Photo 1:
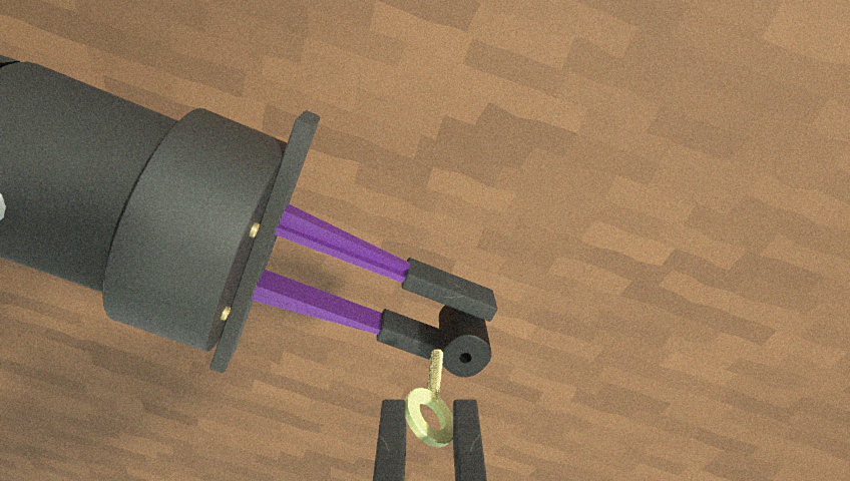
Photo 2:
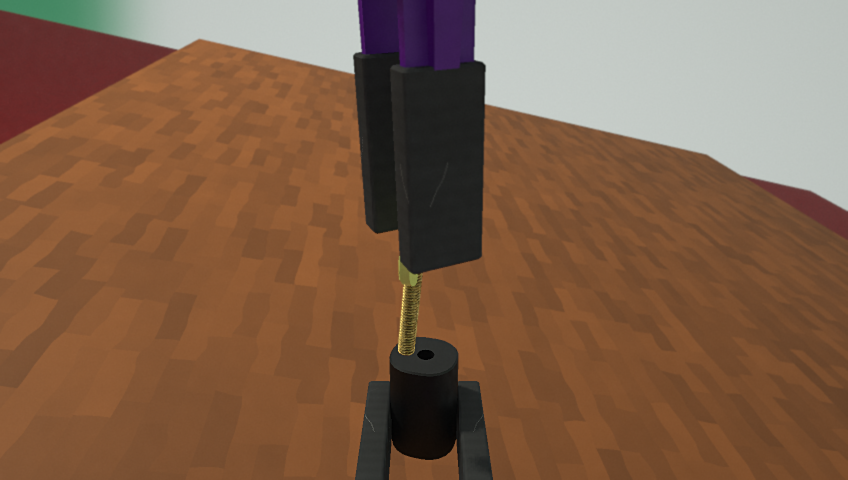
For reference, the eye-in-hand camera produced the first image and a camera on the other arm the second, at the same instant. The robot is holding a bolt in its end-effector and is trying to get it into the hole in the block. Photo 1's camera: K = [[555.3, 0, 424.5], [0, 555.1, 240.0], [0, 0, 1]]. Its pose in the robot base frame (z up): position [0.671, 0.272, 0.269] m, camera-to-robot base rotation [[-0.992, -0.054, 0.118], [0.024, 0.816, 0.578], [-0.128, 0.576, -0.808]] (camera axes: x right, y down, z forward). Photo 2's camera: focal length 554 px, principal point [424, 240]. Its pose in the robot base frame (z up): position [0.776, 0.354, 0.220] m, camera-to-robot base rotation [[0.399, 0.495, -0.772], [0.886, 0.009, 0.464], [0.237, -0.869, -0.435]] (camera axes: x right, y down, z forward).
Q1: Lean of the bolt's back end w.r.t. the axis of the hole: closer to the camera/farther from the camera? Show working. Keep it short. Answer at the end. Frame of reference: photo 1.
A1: If it were straight, the bolt would be seen about 36° from end-on
It's seen about 39° from end-on
Its back end leans 39 - 36 = 3° farther from the camera, so its tip points closer to the camera
Answer: Farther
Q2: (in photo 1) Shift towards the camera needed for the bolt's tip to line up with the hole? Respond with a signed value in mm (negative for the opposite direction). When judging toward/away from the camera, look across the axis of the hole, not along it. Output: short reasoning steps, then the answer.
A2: Photo 1: tip at [437, 353], hole at [465, 358]
Photo 2: tip at [406, 350], hole at [425, 354]
Let g be the gap along the axis, d the offset away from photo 1's camera, and s the offset to the right in photo 1
s ≈ -9.6 mm
In photo 1 it looks -2.5 mm out along the axis: 0.59 g + 0.81 d + 0.03 s = -2.5
In photo 2 it looks -4.6 mm across the axis (right is positive): 0.87 d - 0.49 s = -4.6
Solving: g = 10.9 mm, d = -10.7 mm
Answer: -10.7
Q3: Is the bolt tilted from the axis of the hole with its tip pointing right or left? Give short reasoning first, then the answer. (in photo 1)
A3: Tip at [437, 353]
30 mm back along its center line: [429, 420]
If it were straight, that would be at [440, 415]
The difference has a component of 11.3 px left
At about 3.5 px/mm, that's 11.3 / 3.5 = 3.2 mm
Its back end leans asin(3.2 / 30) = 6° that way, so its tip points right
Answer: Right
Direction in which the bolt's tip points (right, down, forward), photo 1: [0.09, -0.46, 0.89]
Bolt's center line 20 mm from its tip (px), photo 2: [413, 278]
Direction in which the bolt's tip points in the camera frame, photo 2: [-0.09, 0.88, 0.47]
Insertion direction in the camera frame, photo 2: [0.00, 0.91, 0.40]
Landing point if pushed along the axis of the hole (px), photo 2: [406, 388]
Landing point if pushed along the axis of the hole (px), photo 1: [436, 335]
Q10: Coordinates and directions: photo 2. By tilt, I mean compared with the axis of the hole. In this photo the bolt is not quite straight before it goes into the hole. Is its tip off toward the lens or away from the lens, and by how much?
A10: Away from the lens, 4°
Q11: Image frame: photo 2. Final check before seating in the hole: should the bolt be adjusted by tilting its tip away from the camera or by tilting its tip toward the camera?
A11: It should be adjusted by tilting its tip 4° toward the camera.
